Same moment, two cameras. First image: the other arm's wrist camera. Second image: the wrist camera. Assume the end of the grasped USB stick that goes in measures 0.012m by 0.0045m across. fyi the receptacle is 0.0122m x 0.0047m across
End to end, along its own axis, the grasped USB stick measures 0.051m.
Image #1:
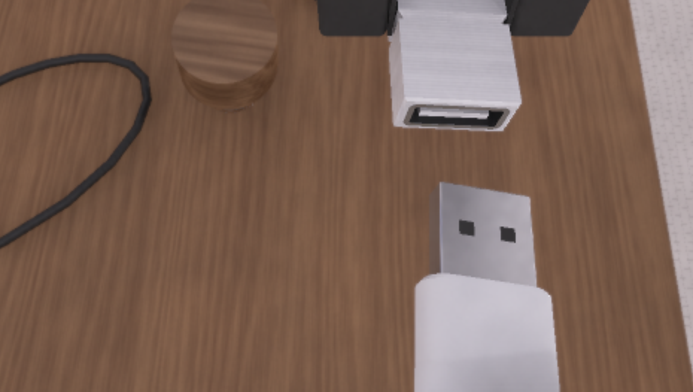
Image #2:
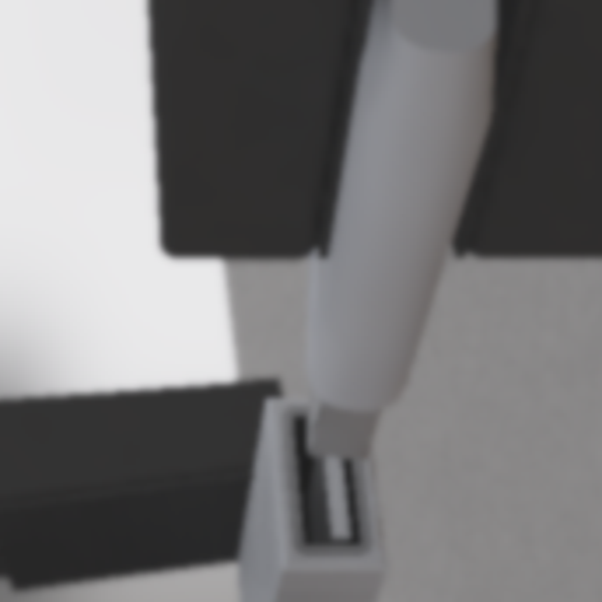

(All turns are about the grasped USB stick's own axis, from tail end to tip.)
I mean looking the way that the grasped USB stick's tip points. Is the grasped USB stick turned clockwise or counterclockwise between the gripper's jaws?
clockwise
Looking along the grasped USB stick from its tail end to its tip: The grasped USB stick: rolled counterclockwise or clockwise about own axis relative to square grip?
clockwise
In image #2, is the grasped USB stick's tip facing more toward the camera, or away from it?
away
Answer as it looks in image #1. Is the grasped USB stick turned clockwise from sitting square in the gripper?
yes
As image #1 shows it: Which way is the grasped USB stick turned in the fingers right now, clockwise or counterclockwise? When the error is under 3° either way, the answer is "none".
clockwise
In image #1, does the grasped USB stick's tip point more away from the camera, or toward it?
away
